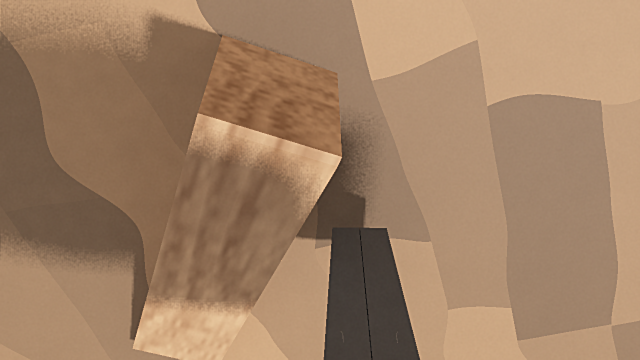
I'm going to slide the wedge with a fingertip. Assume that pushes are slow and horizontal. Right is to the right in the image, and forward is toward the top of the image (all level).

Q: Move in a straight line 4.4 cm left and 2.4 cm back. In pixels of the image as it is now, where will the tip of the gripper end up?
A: (178, 316)

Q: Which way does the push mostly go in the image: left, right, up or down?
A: left

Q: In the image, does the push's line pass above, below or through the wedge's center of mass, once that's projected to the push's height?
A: Below it

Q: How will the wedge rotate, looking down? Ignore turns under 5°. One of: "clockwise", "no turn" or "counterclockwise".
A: clockwise
